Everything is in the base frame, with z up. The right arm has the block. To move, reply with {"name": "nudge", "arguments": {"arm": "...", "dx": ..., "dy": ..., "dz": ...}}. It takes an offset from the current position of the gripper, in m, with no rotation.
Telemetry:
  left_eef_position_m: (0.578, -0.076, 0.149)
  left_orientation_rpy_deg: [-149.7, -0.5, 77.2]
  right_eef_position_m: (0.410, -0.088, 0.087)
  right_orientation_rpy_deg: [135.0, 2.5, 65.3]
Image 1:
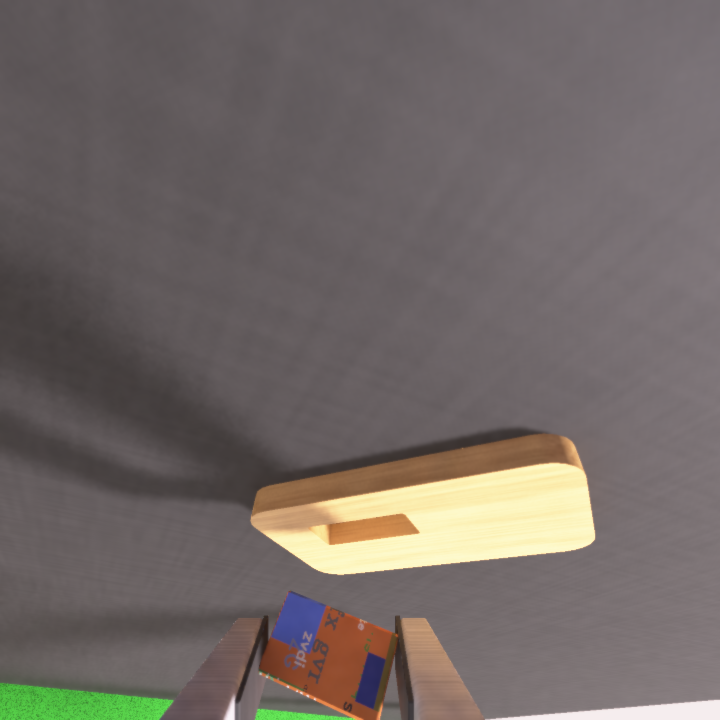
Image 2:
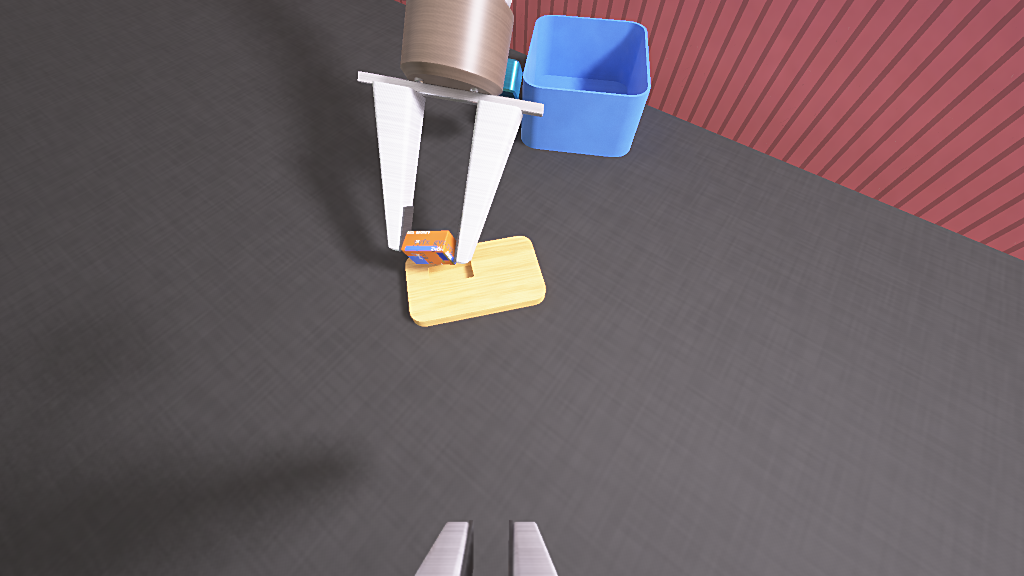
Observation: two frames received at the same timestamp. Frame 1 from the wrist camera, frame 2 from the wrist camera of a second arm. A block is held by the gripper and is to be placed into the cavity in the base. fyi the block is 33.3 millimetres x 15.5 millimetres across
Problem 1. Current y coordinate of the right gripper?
-0.088
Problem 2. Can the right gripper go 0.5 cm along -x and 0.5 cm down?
{"name": "nudge", "arguments": {"arm": "right", "dx": -0.005, "dy": 0.000, "dz": -0.005}}
